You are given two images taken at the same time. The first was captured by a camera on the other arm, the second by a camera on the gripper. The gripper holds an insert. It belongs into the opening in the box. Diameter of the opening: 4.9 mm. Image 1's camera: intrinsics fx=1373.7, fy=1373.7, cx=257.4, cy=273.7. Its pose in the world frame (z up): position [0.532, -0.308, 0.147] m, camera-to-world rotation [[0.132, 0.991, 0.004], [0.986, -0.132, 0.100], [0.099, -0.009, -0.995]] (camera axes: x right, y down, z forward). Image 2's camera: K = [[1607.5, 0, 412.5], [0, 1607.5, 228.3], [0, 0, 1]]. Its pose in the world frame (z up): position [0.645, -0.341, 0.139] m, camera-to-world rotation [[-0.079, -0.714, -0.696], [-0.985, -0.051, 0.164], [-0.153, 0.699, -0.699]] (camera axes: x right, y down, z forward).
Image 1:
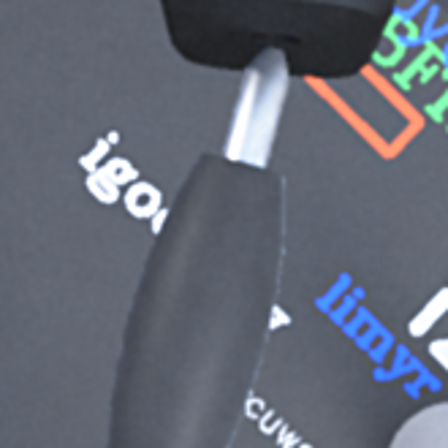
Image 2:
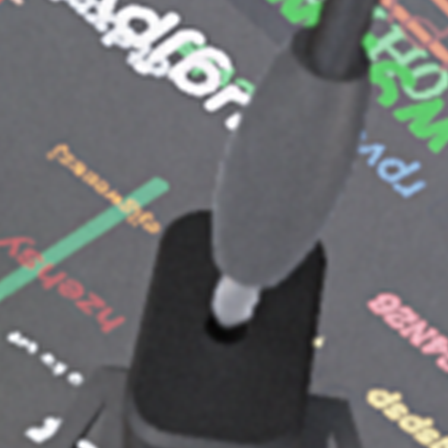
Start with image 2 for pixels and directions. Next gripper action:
Tilt the insert's rear end 10 deg left, pivoting on its tip. Then push it straight in.
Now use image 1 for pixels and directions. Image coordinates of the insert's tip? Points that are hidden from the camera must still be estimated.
(274, 50)
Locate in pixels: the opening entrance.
(274, 39)
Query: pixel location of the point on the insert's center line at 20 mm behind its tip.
(216, 260)
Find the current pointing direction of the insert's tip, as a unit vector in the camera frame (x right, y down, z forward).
[0.27, -0.96, 0.04]
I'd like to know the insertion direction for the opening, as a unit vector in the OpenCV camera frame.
[0.10, -0.99, 0.04]
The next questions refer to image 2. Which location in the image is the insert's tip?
(227, 319)
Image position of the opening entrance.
(226, 326)
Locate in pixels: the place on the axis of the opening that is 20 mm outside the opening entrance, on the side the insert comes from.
(238, 206)
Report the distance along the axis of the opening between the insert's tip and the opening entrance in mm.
1 mm
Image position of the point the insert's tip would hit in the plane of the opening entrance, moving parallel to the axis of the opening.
(226, 325)
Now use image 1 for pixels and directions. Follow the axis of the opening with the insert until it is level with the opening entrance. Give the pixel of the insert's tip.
(275, 39)
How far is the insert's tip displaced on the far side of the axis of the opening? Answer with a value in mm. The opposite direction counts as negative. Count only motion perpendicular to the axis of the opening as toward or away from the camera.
0
